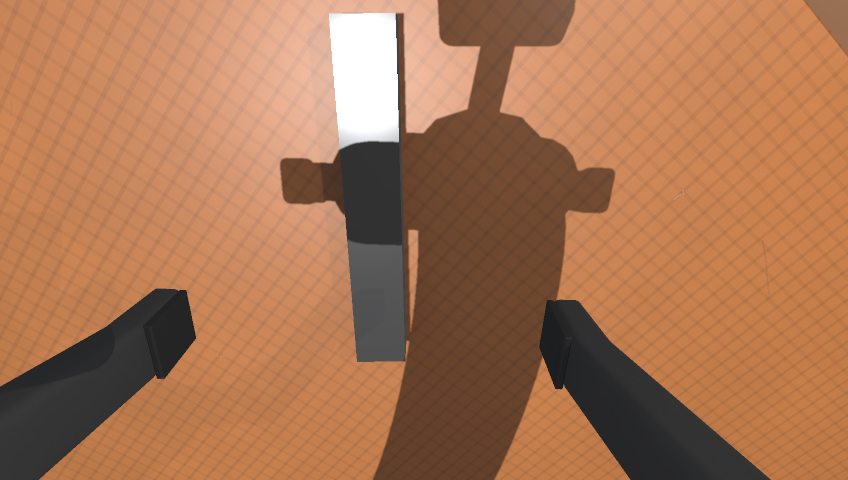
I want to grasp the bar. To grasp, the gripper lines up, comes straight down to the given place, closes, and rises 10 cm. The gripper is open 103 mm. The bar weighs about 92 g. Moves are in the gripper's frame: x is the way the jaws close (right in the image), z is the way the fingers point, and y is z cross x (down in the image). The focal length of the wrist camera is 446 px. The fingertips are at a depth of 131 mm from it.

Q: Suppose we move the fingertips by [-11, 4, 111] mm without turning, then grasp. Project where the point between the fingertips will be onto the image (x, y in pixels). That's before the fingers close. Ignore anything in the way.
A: [372, 206]

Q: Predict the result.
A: It's held firmly, and lifts cleanly.
